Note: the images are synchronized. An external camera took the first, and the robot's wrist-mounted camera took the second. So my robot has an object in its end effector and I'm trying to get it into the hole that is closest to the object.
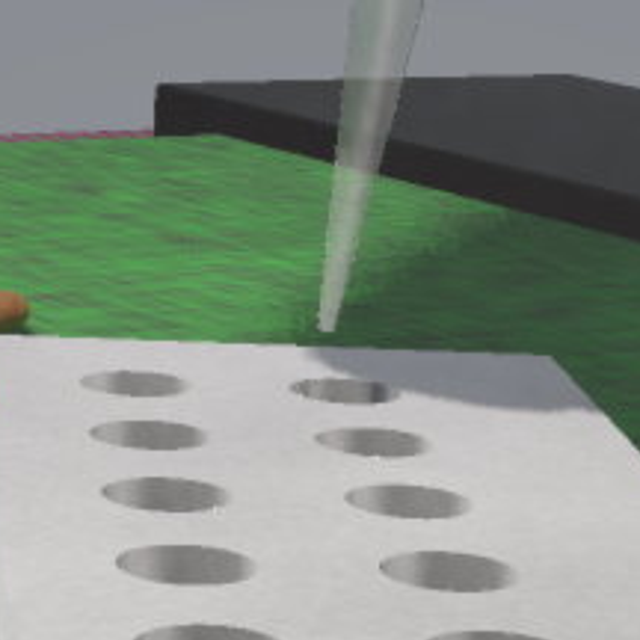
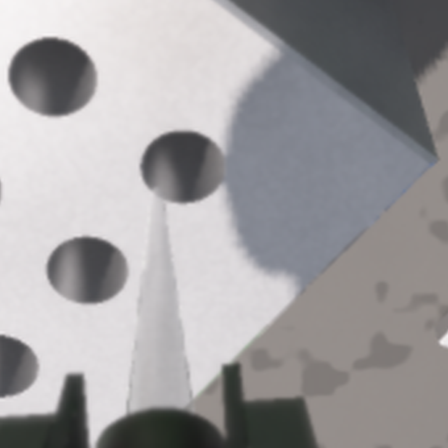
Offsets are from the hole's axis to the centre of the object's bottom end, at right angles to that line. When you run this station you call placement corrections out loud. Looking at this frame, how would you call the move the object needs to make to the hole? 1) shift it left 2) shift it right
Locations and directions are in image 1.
2
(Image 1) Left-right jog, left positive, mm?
-2 mm
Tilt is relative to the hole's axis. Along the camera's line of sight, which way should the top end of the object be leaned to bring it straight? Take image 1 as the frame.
Away from the camera
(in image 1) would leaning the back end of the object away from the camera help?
yes
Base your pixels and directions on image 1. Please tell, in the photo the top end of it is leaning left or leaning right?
right
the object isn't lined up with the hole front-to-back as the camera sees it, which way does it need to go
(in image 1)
back, away from the camera
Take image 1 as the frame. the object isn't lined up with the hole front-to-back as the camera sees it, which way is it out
forward, toward the camera
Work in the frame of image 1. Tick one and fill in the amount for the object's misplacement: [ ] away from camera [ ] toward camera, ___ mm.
Toward camera, 2 mm
